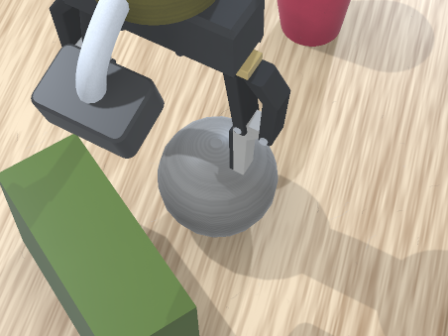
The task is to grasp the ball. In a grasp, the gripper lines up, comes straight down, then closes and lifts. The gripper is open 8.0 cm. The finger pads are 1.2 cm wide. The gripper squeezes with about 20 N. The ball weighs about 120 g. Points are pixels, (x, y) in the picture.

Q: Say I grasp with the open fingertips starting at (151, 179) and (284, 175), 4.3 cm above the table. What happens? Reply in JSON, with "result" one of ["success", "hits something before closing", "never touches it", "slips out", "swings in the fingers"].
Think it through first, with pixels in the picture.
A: Way in: clear.
The fingers overlap it by 3.0 cm from their tips.
Width at the pads: 7.0 cm
Once gripped, the pads press on it about 10° from head-on.
Weight: about 120 g
Center of mass: (217, 176), 0.5 cm horizontally from the middle of where it's gripped
The pads can hold that.
Answer: {"result": "success"}
